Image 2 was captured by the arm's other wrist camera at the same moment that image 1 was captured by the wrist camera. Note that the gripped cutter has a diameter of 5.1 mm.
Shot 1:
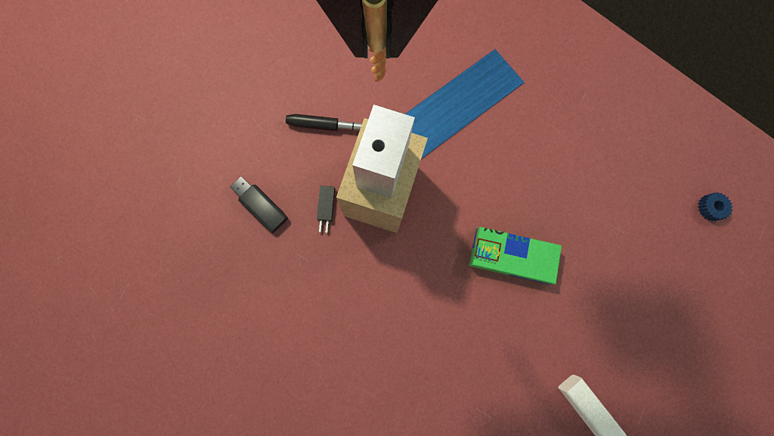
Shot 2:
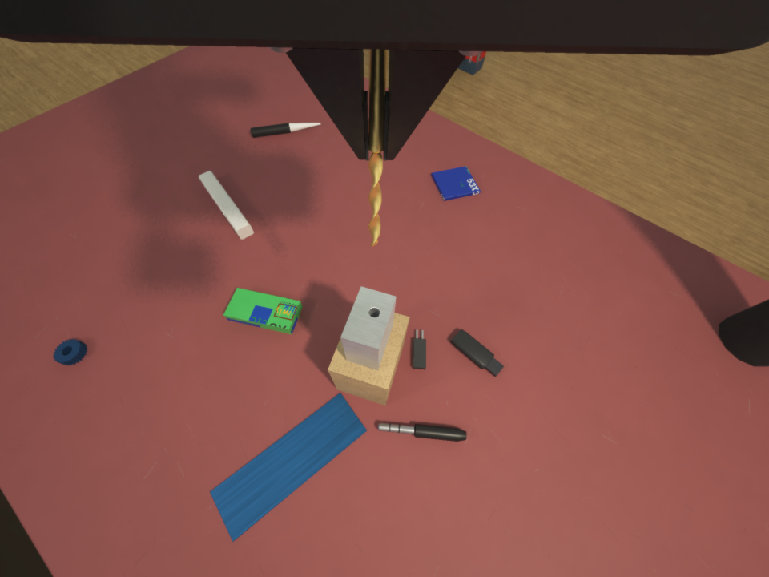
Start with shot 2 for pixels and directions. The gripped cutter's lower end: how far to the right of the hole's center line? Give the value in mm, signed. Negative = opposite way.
0.2
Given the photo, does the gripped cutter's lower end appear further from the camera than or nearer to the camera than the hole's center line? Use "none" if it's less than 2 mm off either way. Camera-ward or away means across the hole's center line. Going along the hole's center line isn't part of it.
none
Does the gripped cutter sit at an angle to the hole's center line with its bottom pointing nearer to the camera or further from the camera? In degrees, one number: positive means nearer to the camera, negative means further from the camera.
17
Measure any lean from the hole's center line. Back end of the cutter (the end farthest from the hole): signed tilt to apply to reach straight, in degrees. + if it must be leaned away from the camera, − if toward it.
-17°
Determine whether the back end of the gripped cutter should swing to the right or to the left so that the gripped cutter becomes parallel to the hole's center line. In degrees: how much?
1° left
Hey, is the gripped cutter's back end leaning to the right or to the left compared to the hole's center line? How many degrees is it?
1° right
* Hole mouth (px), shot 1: [378, 145]
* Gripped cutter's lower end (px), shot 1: [378, 75]
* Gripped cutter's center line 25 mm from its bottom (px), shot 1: [377, 56]
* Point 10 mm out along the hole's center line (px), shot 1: [378, 138]
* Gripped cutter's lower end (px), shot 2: [374, 243]
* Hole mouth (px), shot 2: [374, 312]
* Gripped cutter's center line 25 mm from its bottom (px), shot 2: [375, 188]
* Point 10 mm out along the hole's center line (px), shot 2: [374, 305]
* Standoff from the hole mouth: 71.4 mm
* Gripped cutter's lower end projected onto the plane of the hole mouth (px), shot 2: [374, 313]
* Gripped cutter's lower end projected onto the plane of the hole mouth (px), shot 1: [378, 144]
